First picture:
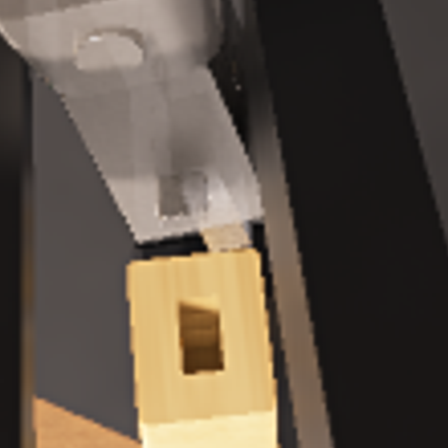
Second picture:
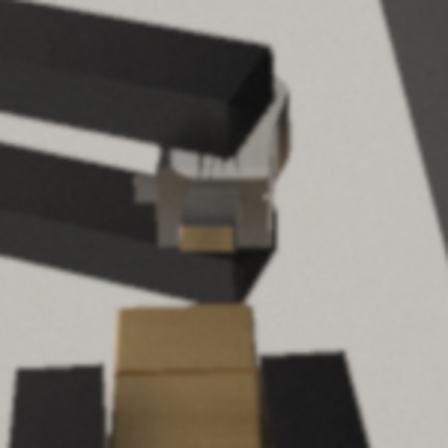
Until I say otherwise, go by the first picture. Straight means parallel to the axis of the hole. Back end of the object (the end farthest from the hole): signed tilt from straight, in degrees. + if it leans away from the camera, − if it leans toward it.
4°

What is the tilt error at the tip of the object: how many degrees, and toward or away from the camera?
4° toward the camera

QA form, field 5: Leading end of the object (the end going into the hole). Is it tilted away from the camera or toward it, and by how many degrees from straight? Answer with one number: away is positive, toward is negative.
-4°

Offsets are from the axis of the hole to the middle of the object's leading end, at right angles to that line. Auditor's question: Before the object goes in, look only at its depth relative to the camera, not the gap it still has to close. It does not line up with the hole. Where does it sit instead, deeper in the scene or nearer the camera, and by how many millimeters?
Deeper in the scene, 2.8 mm

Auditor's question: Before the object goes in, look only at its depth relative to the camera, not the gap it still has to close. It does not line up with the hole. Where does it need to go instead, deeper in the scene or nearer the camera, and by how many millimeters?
Nearer the camera, 2.8 mm

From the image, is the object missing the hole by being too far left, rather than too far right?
No

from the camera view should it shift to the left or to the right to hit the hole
to the left

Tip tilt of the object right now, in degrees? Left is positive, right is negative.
-12°

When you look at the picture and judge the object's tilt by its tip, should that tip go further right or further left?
The tip should go further left.

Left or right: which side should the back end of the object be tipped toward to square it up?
Right
